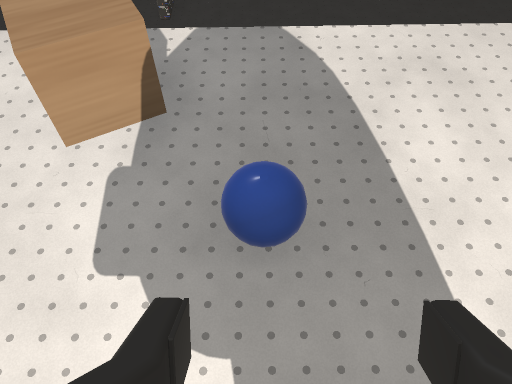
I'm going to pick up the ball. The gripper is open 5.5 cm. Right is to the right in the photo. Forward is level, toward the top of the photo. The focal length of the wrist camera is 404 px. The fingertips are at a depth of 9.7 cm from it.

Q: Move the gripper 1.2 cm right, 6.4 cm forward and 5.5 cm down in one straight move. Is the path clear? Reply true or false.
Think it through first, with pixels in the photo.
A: Path of the gripper's tip: [304, 329] to [311, 225]
Height above the table: 6.9 cm to 1.4 cm
After 7.1 cm, a finger hits the ball at [243, 216].
Answer: false
